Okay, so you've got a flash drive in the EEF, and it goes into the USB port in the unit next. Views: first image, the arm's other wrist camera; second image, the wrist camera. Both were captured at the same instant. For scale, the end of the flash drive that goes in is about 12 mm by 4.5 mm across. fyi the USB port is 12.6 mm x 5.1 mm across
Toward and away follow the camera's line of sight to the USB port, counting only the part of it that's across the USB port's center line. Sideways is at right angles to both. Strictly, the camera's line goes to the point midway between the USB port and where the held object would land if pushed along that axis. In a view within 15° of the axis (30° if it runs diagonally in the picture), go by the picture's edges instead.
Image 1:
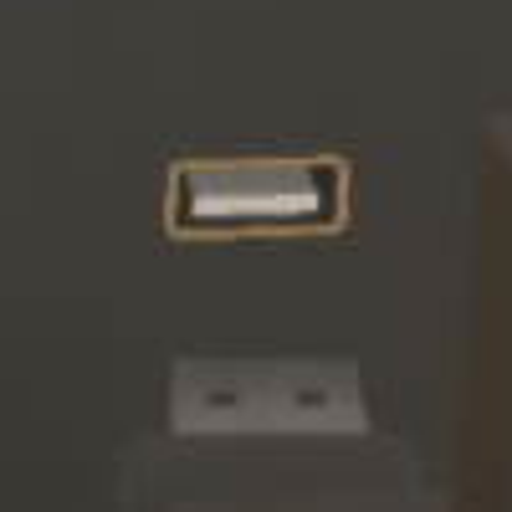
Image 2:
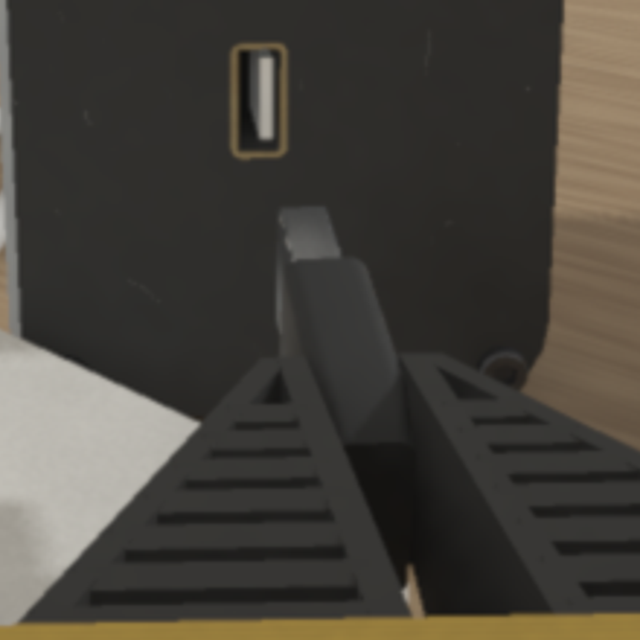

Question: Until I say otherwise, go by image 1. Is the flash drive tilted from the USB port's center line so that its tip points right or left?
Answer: Right

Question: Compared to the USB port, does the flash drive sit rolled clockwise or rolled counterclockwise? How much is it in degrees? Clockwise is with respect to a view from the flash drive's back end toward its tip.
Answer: 0°

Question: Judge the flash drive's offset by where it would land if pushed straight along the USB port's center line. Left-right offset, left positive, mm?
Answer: 4.0 mm

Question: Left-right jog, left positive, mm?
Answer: -4.0 mm
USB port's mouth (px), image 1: x=257, y=197
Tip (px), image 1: x=262, y=389
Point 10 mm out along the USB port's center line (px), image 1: x=277, y=249
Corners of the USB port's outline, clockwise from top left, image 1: x=176, y=169, x=339, y=163, x=337, y=225, x=174, y=231
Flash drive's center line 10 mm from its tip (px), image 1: x=266, y=466
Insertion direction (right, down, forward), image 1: [0.01, -0.23, 0.97]
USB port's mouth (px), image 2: x=259, y=101
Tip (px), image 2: x=300, y=261
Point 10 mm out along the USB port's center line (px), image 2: x=269, y=133
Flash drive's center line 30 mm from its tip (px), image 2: x=360, y=483
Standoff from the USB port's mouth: 31.6 mm
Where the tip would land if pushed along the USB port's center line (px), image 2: x=261, y=135
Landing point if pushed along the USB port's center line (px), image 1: x=202, y=202
